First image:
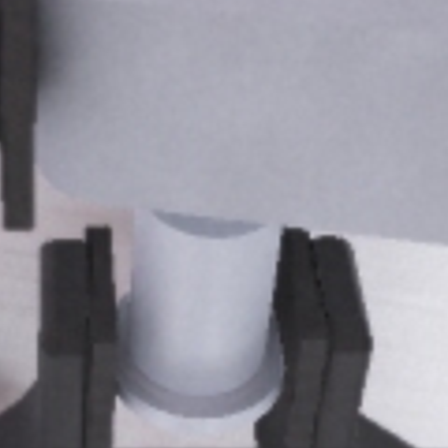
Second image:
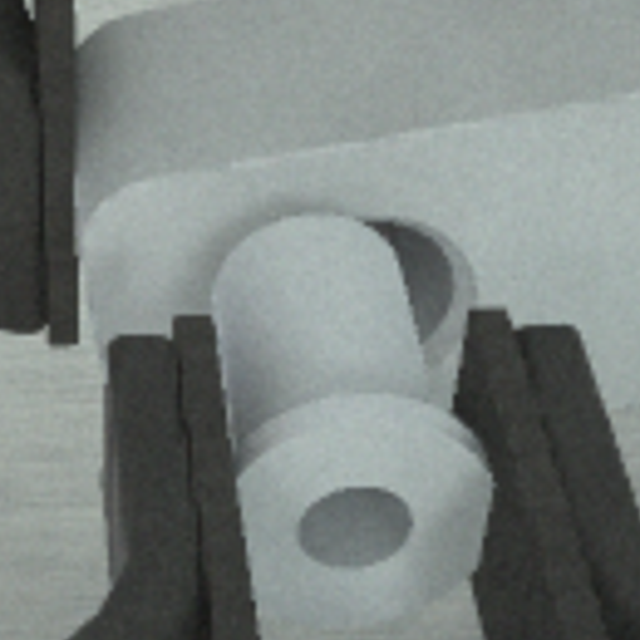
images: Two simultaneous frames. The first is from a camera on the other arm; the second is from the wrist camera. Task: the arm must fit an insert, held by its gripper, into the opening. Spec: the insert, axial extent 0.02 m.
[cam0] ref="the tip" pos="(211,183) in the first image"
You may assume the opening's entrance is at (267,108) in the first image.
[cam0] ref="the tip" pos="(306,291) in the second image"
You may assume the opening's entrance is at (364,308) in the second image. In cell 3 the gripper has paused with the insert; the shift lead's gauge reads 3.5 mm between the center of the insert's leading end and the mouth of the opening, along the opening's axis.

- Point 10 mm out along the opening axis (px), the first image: (255,204)
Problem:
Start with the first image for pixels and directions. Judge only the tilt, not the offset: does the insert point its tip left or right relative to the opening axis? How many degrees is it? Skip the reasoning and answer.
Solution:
0°
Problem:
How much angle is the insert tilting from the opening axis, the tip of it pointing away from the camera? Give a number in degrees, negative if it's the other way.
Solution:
0
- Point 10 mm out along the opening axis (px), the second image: (389,417)
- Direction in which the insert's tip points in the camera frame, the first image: [0.01, -0.78, -0.62]
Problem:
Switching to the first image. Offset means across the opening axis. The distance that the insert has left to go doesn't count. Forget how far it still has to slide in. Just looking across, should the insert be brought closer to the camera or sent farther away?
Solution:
farther away
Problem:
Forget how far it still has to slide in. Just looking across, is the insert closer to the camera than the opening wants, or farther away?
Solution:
closer
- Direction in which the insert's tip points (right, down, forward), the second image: [-0.02, -0.70, 0.71]
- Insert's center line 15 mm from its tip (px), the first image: (198,319)
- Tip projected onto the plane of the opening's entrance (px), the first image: (215,148)
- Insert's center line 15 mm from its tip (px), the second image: (342,465)
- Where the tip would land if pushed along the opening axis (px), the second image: (299,254)
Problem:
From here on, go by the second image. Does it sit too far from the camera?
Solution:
No.
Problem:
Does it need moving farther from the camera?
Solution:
Yes.
